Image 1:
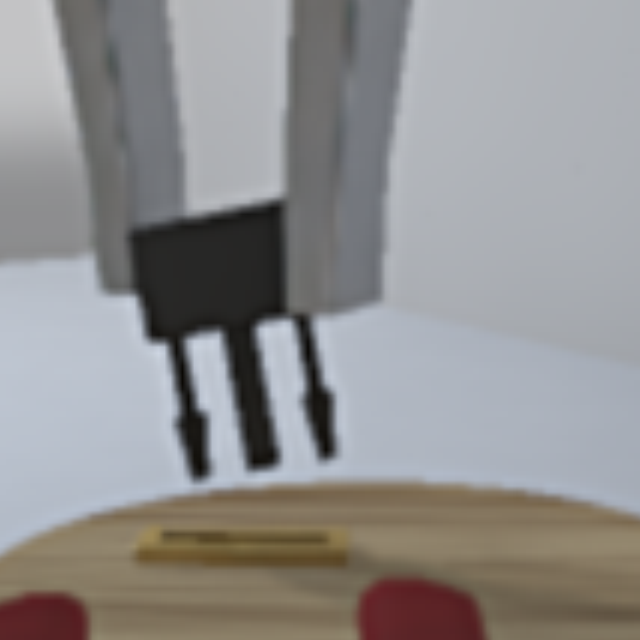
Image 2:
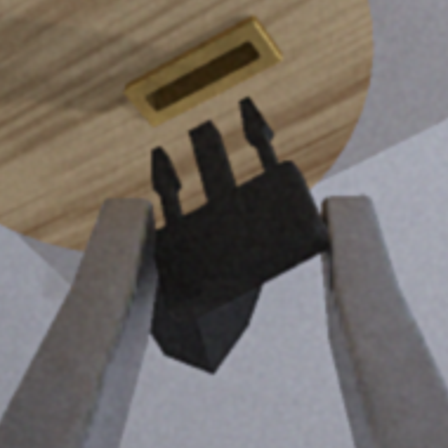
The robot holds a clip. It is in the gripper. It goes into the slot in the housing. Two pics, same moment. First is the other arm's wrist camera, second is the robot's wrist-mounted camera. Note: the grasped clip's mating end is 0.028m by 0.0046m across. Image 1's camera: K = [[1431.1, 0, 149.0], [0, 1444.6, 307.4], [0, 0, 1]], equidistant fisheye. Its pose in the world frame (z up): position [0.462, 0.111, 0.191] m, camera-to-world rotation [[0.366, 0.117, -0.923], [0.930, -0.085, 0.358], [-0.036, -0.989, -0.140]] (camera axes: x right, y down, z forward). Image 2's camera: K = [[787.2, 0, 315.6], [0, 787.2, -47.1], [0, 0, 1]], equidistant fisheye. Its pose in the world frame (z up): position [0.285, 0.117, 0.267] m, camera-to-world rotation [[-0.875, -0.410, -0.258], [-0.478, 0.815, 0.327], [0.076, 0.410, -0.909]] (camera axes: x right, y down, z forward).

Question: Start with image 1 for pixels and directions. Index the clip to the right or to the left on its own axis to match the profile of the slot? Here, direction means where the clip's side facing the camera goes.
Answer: right
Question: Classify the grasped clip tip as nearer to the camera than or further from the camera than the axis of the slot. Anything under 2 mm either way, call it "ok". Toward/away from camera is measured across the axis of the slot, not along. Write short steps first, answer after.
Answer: Image 1: leading end at (264, 469), slot at (243, 537)
Image 2: leading end at (203, 130), slot at (201, 77)
Let g be the gap along the axis, d the offset away from image 1's camera, and s the offset to the right in image 1
s ≈ 3.8 mm
In image 1 it looks 11.5 mm out along the axis: 0.95 g + 0.3 d = 11.5
In image 2 it looks 1.5 mm across the axis (right is positive): 0.7 d - 0.71 s = 1.5
Solving: g = 10.2 mm, d = 6.0 mm
Final answer: further
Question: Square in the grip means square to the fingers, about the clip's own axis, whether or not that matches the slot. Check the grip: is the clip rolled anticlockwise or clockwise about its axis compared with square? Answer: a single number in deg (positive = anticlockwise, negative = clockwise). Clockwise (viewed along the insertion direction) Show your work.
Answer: Across its leading end, its midline runs from (194, 481) to (336, 457)
Square in the fingers, that would run from (208, 475) to (324, 463)
So it's rolled about 26° anticlockwise
Final answer: 26
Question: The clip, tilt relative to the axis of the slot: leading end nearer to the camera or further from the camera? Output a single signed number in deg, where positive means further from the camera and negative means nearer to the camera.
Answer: -8
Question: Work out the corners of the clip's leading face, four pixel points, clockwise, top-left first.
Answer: (191, 483), (197, 479), (338, 455), (334, 459)
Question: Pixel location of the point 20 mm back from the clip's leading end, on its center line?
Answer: (243, 354)
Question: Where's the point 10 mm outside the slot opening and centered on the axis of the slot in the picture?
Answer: (242, 480)
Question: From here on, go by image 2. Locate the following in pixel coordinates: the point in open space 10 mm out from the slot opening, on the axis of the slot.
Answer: (199, 103)
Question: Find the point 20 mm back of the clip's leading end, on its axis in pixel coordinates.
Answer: (221, 190)
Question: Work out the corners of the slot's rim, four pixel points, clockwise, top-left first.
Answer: (142, 96), (249, 39), (262, 57), (156, 113)
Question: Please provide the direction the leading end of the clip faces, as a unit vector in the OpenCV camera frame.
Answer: [-0.29, -0.41, 0.86]
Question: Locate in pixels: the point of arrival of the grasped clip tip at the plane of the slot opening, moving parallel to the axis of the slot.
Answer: (205, 103)
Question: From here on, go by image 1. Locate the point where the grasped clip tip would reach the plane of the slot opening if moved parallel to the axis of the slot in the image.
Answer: (265, 526)
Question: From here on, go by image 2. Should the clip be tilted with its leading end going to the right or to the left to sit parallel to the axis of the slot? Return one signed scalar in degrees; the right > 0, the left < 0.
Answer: 12
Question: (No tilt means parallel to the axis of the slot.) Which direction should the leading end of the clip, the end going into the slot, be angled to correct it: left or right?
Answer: right
